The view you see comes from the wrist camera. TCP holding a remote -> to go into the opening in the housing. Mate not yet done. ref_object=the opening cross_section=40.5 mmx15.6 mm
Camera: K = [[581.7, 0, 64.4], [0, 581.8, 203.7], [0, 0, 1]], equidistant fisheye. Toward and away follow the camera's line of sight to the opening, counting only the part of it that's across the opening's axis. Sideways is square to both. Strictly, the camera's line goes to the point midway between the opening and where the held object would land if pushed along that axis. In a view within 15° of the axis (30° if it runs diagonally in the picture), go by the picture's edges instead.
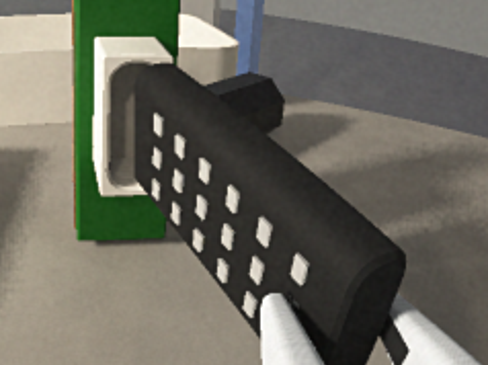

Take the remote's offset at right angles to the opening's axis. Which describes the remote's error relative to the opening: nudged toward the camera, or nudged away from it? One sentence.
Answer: It's nudged toward the camera.

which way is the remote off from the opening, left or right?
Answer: right

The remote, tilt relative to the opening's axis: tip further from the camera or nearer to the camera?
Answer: Nearer

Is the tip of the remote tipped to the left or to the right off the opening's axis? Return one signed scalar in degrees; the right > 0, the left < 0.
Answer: -11.7

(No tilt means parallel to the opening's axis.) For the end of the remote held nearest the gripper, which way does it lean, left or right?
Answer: right

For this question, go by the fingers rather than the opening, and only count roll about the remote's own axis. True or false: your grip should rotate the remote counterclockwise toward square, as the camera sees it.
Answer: False

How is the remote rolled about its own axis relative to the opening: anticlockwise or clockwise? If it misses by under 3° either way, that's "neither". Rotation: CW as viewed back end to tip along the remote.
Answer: Anticlockwise
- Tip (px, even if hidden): [155, 125]
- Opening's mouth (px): [135, 128]
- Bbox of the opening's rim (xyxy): [109, 64, 162, 188]
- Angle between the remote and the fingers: 16.6°
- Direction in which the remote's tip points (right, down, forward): [-0.31, -0.53, 0.79]
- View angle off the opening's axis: 23.0°
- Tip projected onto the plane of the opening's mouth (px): [151, 117]
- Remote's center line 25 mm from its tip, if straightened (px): [173, 160]
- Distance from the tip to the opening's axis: 6.0 mm
